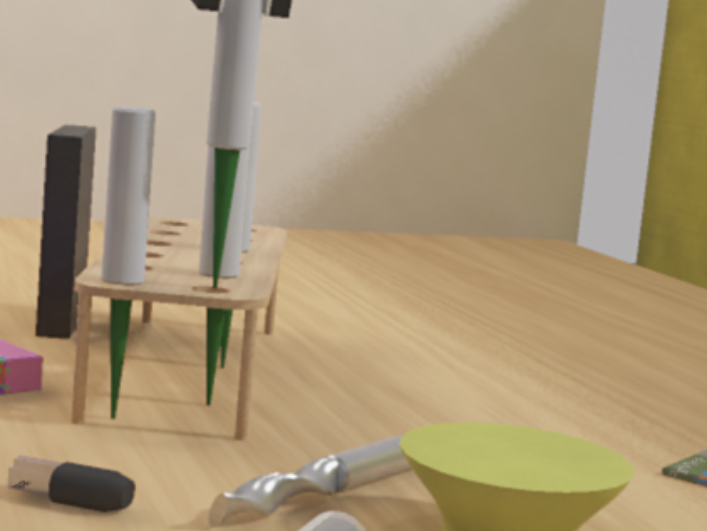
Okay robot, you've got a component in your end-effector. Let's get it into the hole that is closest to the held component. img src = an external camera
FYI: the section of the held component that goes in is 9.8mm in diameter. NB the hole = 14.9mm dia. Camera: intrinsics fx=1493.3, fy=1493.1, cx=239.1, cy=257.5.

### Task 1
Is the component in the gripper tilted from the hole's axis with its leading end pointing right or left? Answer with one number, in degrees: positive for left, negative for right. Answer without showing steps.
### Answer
1
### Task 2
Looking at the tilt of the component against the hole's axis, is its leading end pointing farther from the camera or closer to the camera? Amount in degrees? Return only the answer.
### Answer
0°
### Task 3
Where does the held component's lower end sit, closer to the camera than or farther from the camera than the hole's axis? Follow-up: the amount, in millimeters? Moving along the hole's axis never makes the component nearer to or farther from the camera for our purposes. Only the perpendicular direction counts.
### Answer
Hard to tell from this view: somewhere between 10.0 mm closer and 5.0 mm farther. A closer look or another angle would help.
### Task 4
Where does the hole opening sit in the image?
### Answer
(210, 289)
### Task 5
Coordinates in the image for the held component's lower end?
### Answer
(214, 288)
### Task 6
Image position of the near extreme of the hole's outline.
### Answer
(210, 293)
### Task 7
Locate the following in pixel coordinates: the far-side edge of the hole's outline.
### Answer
(211, 286)
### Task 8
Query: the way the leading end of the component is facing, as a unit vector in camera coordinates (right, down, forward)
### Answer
[-0.09, 0.98, 0.16]
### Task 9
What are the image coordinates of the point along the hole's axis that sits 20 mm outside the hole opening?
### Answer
(214, 236)
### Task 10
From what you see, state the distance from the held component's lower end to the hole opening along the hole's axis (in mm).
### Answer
0.2 mm
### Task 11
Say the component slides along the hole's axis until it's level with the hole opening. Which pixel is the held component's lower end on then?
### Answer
(214, 288)
